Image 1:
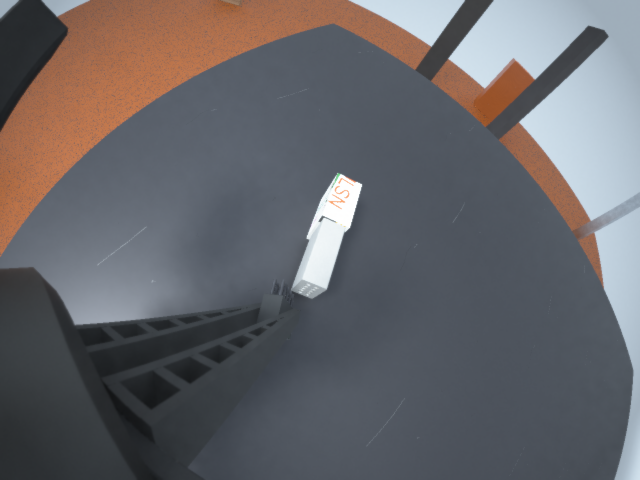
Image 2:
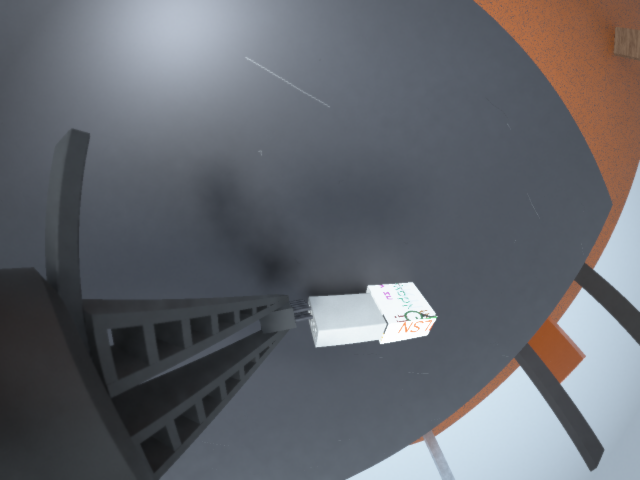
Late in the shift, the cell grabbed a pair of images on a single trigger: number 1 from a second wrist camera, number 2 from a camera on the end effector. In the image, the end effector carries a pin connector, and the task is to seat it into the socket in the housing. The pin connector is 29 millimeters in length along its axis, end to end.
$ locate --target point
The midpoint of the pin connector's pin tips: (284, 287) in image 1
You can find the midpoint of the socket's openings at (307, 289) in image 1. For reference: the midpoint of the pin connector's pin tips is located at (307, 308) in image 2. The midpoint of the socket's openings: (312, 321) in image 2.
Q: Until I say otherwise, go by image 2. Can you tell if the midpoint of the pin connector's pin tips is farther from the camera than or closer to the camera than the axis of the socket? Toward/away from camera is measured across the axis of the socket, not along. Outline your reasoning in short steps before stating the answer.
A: Image 2: leading end at (307, 308), socket at (312, 321)
Image 1: leading end at (284, 287), socket at (307, 289)
Let g be the gap along the axis, d the offset away from image 2's camera, and s the offset downward in image 2
s ≈ -8.1 mm
In image 2 it looks 2.1 mm out along the axis: 0.98 g + 0.2 d = 2.1
In image 1 it looks -13.3 mm across the axis (right is positive): 0.58 d + 0.81 s = -13.3
Solving: g = 4.5 mm, d = -11.6 mm
So: Closer

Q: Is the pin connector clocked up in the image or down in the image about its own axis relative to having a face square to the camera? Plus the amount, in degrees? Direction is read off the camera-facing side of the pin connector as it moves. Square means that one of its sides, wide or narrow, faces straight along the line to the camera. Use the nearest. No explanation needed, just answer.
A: Down, 16°

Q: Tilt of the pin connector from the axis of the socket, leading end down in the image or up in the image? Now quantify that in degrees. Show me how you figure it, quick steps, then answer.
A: Leading end at (307, 308)
20 mm back along its center line: (273, 314)
If it were straight, that would be at (273, 309)
The difference has a component of 5.2 px down in the image
At about 1.74 px/mm, that's 5.2 / 1.74 = 3.0 mm
Its tail end leans asin(3.0 / 20) = 9° that way, so its leading end points up in the image
So: Up, 9°

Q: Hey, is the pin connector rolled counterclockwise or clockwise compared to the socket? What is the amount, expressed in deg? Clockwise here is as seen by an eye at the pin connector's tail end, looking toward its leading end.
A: Counterclockwise, 30°
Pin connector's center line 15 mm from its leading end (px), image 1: (279, 310)
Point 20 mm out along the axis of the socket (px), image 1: (297, 320)
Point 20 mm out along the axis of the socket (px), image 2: (280, 323)
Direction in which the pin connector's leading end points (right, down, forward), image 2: [0.95, -0.15, 0.28]
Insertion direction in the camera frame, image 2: [0.97, 0.00, 0.24]
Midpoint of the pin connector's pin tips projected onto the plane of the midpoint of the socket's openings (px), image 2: (315, 307)
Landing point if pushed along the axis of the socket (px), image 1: (287, 280)

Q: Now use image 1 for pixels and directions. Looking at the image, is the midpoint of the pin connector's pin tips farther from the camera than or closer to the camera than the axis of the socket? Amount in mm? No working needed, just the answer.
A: Closer, 4.1 mm

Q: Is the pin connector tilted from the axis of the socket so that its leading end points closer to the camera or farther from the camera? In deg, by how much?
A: Farther, 5°
